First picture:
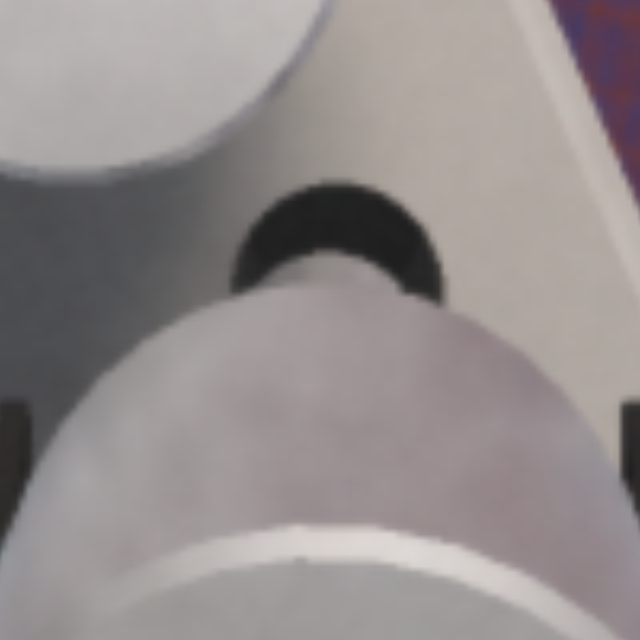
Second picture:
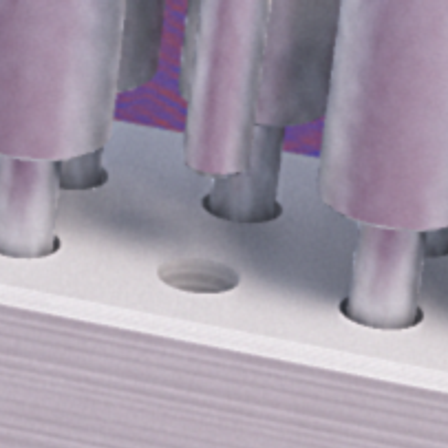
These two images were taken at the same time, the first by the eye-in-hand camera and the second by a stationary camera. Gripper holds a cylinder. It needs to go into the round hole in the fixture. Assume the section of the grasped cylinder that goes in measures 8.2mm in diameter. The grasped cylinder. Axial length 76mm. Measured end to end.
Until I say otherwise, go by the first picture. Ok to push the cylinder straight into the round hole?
Yes. It's lined up and straight, so push it straight in.
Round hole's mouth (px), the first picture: x=337, y=295
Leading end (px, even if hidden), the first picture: x=327, y=349
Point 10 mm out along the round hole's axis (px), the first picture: x=338, y=334
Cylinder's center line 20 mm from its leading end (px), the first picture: x=327, y=450
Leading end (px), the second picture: x=214, y=168
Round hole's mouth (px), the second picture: x=198, y=275
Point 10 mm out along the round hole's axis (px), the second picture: x=207, y=201
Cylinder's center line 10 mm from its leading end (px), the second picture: x=224, y=91
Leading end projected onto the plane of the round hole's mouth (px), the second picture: x=201, y=275
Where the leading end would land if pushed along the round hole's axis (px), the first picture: x=327, y=292
